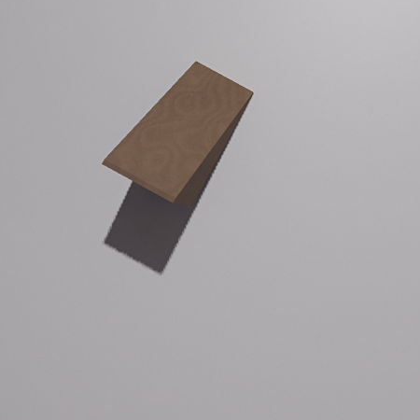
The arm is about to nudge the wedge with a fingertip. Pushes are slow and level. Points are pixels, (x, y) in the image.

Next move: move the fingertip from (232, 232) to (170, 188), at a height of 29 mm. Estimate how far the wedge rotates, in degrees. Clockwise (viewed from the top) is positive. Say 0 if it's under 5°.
18
